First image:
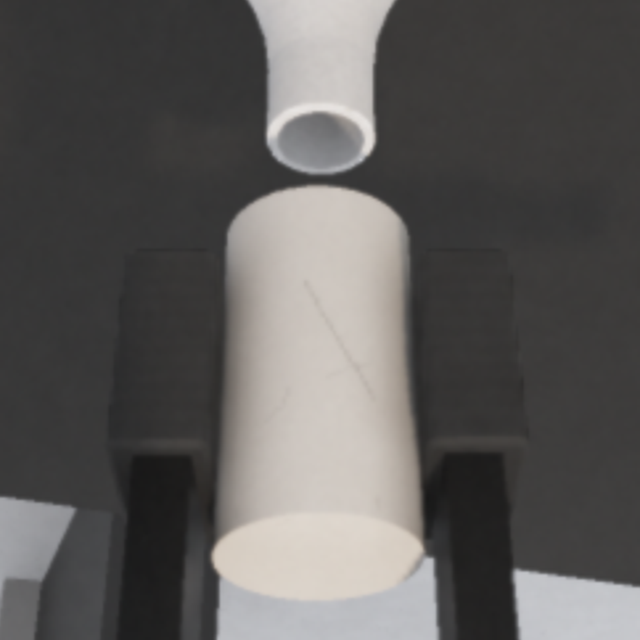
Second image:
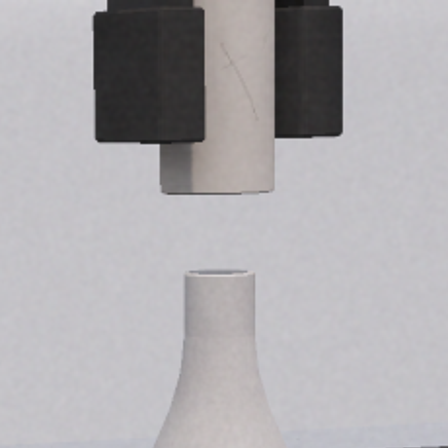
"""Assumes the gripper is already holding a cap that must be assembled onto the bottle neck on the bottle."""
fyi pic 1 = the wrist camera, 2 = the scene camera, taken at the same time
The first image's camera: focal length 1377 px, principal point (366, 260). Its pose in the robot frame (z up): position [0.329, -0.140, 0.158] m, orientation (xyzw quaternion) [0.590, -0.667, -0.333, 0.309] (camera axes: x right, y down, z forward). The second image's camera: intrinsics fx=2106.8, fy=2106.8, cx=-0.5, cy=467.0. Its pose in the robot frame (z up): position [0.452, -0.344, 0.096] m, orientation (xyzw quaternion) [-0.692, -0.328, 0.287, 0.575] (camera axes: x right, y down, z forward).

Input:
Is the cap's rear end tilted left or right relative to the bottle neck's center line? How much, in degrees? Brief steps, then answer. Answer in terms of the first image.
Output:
Leading end at (317, 241)
30 mm back along its center line: (318, 542)
If it were straight, that would be at (316, 542)
The difference has a component of 1.9 px right
At about 12.54 px/mm, that's 1.9 / 12.54 = 0.2 mm
Its rear end leans asin(0.2 / 30) = 0° that way
Final answer: 0 degrees
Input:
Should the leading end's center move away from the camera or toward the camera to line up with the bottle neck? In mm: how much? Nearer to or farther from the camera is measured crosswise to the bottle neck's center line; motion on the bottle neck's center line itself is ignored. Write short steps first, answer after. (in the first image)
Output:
The first image: leading end at (317, 241), bottle neck at (320, 140)
The second image: leading end at (217, 192), bottle neck at (219, 272)
Let g be the gap along the axis, d the offset away from the first image's camera, and s the offset to the right in the first image
s ≈ -0.2 mm
In the first image it looks 9.3 mm out along the axis: 0.76 g + 0.66 d = 9.3
In the second image it looks 11.7 mm out along the axis: 1.0 g + 0.07 d - 0.05 s = 11.7
Solving: g = 11.6 mm, d = 0.7 mm
Final answer: Toward, 0.7 mm
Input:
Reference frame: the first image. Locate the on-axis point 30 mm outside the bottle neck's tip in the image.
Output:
(320, 410)
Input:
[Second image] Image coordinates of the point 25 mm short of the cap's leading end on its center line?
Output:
(216, 18)
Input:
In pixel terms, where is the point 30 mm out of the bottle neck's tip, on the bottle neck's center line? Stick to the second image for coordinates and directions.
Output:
(218, 64)
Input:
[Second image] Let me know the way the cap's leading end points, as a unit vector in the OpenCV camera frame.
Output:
[0.02, 0.98, 0.18]
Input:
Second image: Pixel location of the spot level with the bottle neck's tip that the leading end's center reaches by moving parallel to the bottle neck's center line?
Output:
(217, 271)
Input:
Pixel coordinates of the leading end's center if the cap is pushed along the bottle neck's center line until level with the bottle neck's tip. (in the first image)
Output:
(318, 145)
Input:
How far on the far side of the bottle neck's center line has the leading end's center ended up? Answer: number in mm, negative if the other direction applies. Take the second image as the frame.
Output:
0.7
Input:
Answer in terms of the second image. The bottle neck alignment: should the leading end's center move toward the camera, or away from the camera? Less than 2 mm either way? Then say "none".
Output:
none
